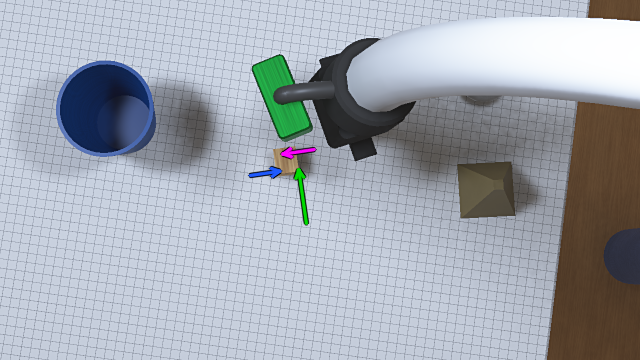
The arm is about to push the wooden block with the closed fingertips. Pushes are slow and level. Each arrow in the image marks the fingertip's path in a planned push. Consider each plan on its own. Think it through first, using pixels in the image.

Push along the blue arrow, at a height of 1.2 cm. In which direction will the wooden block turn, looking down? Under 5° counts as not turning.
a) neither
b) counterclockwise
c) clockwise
Center of mass: [286, 161]
Path: [250, 175] to [279, 171]
Looking along the push, its line passes 0.8 cm right of the center of mass.
Pushing on the right turns it counterclockwise.
Answer: b

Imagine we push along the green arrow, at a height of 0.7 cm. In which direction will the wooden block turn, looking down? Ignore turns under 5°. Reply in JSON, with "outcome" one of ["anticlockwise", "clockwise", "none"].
Center of mass: [286, 161]
Path: [306, 223] to [298, 169]
Looking along the push, its line passes 1.1 cm right of the center of mass.
Pushing on the right turns it counterclockwise.
Answer: {"outcome": "anticlockwise"}
